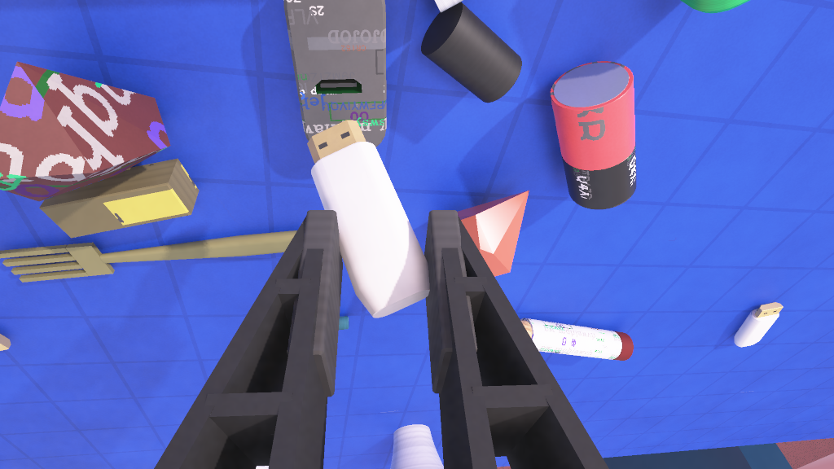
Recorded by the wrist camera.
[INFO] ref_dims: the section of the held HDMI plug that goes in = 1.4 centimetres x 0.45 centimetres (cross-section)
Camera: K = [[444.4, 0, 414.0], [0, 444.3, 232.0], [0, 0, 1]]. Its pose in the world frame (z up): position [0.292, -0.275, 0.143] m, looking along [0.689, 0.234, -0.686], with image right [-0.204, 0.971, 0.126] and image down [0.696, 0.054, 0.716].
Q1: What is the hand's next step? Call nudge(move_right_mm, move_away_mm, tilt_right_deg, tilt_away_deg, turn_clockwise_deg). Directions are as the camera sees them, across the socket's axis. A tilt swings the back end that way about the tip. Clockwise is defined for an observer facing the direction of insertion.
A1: nudge(2.0, 3.8, -18, -17, 19)

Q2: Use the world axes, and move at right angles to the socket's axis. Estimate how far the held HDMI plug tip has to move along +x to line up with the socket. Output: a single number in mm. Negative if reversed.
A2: +3.6

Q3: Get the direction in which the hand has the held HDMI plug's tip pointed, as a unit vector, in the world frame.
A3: [-0.25, -0.33, -0.91]

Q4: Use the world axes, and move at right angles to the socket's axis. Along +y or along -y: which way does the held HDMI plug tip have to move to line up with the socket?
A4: +y

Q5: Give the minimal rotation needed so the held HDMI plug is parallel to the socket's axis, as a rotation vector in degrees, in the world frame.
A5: [19, -15, 0]
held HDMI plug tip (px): (332, 132)
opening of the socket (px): (338, 86)
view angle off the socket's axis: 28°
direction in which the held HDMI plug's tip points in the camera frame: [-0.38, -0.84, 0.38]
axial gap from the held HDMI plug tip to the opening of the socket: 31.3 mm
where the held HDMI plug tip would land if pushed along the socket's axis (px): (332, 74)
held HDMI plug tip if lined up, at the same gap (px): (339, 144)
